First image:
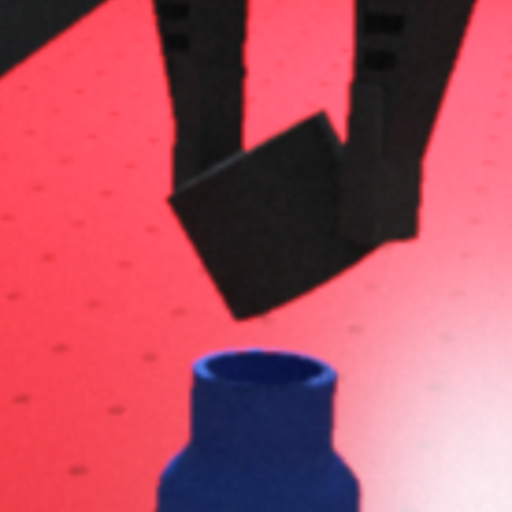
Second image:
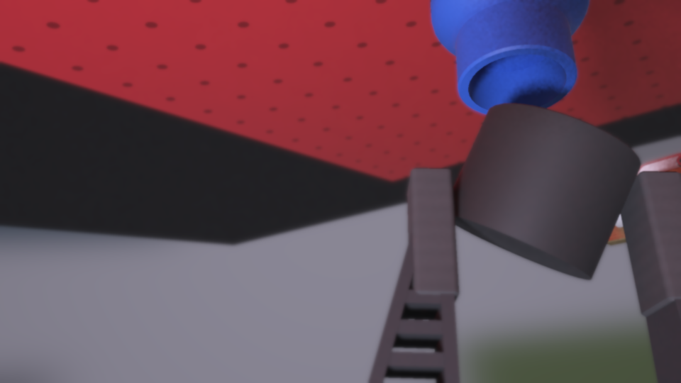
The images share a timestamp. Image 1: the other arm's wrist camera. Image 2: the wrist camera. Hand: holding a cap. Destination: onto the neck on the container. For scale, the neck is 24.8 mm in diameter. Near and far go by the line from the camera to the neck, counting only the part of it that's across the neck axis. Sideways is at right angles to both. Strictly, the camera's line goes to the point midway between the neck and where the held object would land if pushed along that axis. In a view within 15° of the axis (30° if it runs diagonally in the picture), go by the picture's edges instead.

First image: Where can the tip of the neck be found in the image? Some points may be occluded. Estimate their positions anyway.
(264, 367)
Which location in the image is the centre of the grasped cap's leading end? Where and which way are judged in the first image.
(313, 276)
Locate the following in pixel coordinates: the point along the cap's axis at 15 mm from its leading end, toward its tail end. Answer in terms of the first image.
(268, 196)
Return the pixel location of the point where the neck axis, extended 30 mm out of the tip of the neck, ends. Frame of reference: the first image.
(271, 188)
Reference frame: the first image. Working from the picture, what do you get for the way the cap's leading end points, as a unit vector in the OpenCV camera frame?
[0.49, 0.86, 0.14]
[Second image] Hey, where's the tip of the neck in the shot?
(516, 85)
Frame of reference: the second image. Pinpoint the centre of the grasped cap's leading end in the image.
(560, 138)
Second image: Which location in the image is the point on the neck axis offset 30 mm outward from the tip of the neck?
(530, 212)
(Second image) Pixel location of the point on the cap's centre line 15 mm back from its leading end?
(529, 208)
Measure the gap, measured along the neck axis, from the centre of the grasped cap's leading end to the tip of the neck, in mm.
16.0
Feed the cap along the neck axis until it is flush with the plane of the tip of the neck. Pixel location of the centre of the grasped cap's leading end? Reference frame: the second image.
(551, 73)
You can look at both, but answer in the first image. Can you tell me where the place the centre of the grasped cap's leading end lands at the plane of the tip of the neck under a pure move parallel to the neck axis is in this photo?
(308, 371)
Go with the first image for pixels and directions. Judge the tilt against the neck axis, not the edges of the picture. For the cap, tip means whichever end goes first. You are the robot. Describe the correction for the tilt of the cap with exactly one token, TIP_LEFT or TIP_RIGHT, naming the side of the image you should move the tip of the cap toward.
TIP_LEFT
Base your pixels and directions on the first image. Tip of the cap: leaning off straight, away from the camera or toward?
Toward
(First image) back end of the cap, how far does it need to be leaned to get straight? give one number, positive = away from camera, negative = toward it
-2.8°
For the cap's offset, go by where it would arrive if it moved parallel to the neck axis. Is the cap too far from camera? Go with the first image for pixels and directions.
No
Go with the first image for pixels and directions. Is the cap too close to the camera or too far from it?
Too close
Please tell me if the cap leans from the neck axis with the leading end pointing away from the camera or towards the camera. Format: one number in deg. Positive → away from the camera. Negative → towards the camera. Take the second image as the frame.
-13.2
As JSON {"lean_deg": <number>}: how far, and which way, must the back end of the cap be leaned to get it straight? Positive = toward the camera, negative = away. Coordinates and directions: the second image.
{"lean_deg": 13.2}
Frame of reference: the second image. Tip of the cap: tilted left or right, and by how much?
Right by 29.0°
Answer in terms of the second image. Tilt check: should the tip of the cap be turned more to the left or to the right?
left
